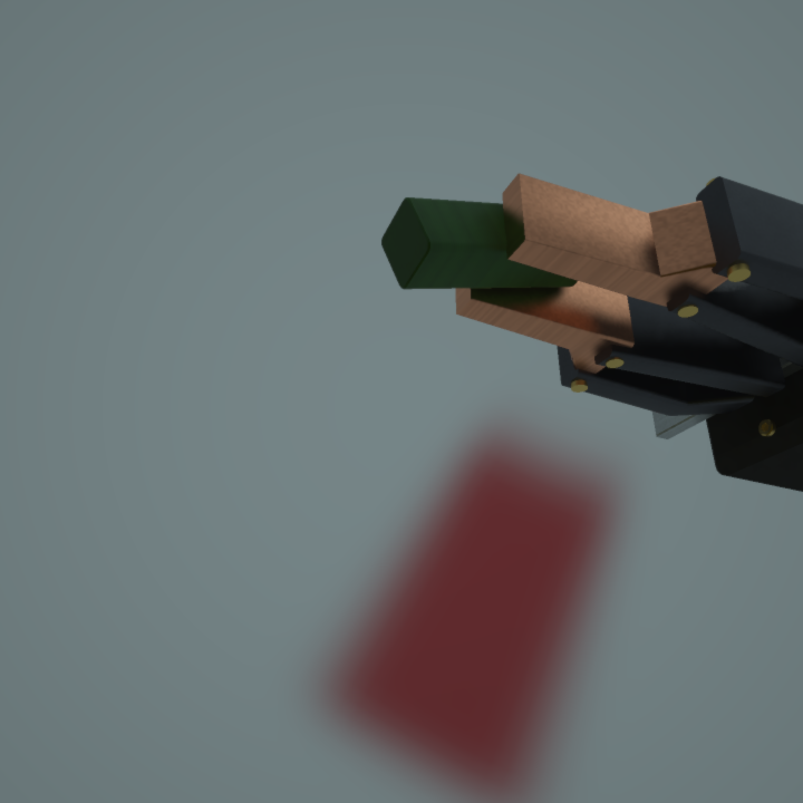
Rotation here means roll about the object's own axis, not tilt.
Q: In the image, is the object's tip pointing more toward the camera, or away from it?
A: Toward
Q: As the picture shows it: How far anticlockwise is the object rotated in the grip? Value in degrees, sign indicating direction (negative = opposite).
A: 6.7
